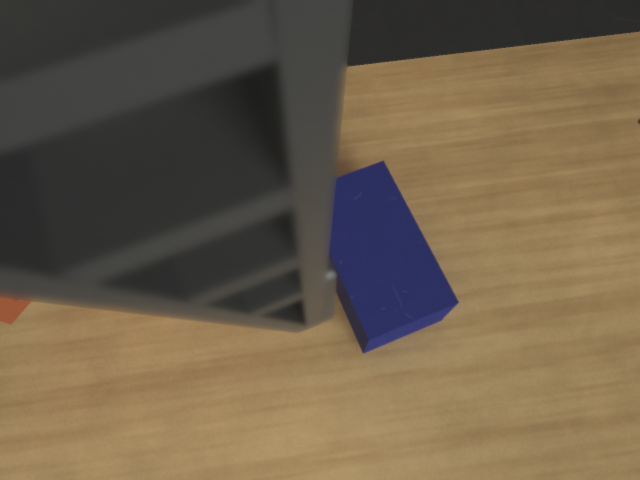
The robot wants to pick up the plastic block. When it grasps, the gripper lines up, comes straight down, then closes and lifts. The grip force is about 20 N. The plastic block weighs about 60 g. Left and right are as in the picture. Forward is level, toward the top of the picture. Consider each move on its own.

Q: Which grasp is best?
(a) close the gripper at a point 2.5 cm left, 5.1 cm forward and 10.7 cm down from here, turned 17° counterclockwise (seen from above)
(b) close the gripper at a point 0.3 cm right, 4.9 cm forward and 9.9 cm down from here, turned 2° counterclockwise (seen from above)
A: (a)

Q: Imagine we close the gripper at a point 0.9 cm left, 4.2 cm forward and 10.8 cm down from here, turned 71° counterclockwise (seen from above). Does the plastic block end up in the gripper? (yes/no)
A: no

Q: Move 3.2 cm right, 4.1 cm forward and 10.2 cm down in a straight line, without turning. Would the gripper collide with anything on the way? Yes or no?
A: Yes

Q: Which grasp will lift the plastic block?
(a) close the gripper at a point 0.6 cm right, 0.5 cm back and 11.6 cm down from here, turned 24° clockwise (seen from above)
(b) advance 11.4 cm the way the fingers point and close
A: (b)

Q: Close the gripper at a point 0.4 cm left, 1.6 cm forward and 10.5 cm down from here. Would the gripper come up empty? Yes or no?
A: No
